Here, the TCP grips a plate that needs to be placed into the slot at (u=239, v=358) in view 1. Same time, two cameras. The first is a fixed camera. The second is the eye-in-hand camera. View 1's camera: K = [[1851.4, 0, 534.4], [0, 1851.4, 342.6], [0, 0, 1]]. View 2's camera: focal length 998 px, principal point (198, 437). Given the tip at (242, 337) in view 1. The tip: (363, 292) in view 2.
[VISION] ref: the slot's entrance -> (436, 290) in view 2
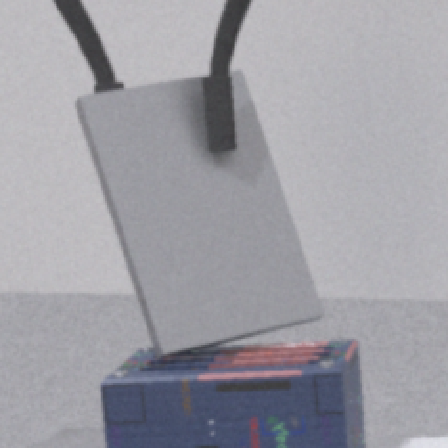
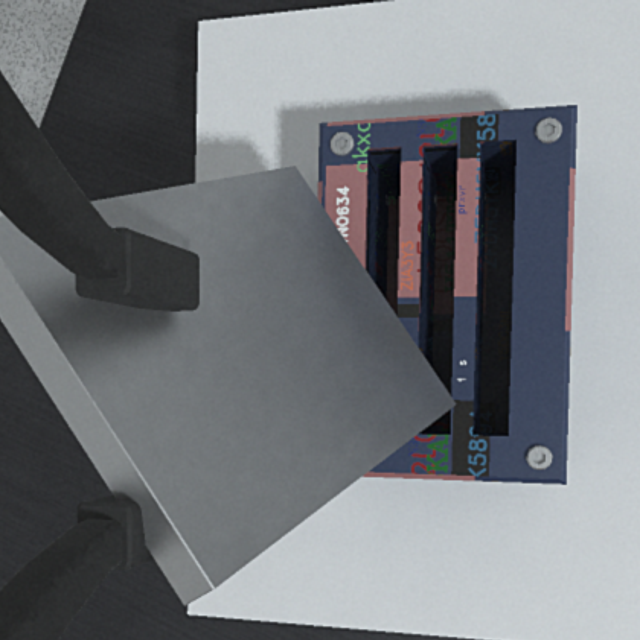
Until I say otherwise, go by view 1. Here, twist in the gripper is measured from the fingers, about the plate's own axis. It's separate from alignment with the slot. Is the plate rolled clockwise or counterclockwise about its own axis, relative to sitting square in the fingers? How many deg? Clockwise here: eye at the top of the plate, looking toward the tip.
30° counterclockwise
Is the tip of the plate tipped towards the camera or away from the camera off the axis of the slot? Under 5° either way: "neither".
towards
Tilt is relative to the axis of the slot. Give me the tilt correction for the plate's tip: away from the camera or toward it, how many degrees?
Away from the camera, 20°
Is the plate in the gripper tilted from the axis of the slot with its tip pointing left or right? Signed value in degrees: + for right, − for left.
13
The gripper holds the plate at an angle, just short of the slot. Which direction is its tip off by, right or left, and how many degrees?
Right, 13 degrees
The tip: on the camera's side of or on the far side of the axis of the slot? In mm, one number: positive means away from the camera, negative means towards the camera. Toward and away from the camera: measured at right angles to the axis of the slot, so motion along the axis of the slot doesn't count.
14.7
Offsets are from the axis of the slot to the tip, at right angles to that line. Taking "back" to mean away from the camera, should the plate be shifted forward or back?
forward
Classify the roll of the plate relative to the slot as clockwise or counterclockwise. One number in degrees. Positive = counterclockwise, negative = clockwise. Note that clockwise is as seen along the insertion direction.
33
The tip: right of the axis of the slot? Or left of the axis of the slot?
right
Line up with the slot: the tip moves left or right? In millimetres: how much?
1.8 mm left
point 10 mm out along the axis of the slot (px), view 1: (236, 328)
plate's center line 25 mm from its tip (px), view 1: (220, 269)
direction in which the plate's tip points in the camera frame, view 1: [0.33, 0.94, -0.11]
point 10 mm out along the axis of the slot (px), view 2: (432, 284)
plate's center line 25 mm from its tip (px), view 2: (309, 315)
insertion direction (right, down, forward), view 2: [0.31, -0.02, 0.95]
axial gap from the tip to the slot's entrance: 4.5 mm
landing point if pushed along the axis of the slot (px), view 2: (367, 294)
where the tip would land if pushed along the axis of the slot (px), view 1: (243, 349)
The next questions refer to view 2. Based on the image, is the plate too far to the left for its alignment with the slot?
Yes
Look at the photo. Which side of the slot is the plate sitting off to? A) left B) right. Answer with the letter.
A
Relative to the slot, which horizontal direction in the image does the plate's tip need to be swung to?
Left
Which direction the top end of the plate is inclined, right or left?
It is inclined to the left.
